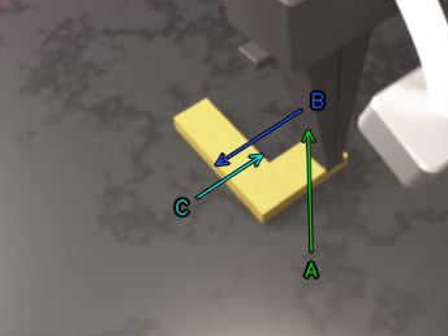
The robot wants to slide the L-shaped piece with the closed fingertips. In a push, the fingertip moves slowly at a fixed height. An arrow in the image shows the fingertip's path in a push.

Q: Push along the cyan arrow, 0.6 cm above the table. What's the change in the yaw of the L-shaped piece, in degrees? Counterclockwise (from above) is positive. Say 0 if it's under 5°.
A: 0
